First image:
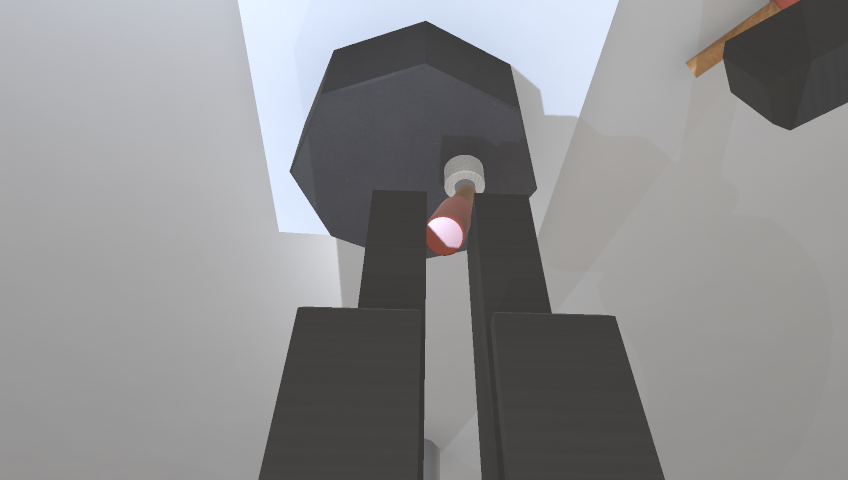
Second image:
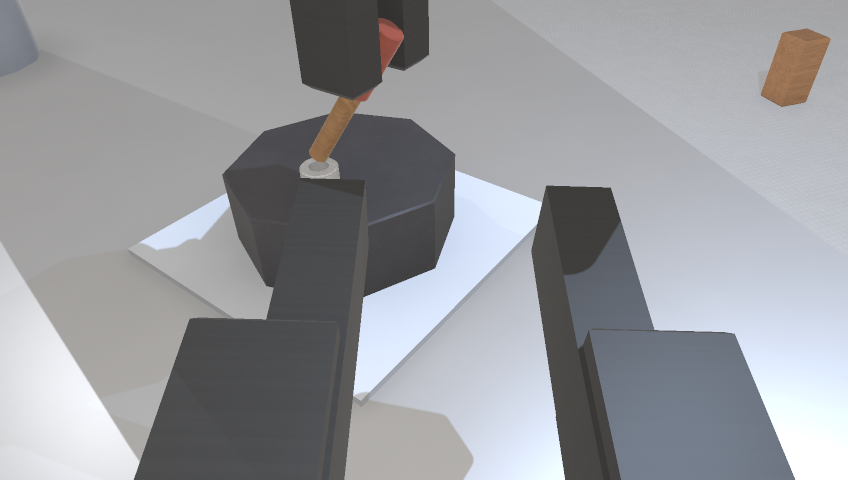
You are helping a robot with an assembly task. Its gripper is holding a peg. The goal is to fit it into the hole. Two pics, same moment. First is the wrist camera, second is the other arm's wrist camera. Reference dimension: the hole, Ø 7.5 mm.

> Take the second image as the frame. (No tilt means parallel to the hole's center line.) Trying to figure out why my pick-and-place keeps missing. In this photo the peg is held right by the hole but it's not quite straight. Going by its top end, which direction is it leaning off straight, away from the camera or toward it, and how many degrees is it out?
Toward the camera, 15°
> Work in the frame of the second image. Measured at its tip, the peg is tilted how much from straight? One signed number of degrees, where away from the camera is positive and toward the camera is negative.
+15°
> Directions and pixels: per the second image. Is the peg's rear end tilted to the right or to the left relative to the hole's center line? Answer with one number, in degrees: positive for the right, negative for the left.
28
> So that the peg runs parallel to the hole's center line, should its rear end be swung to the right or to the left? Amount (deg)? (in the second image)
28° left
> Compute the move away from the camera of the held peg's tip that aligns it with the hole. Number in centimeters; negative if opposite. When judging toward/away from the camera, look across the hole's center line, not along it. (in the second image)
0.1
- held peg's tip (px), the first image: (466, 194)
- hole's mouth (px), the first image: (464, 187)
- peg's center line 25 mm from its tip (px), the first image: (458, 209)
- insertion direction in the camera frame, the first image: [0.01, -0.72, 0.70]
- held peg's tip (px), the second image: (318, 154)
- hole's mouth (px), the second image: (318, 166)
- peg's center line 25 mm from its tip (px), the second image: (346, 104)
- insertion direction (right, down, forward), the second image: [0.02, 0.79, 0.62]
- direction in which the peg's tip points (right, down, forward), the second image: [-0.50, 0.60, 0.63]
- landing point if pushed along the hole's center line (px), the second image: (320, 167)
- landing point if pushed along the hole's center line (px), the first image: (465, 185)
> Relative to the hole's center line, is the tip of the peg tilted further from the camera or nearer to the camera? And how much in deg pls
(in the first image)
31° further
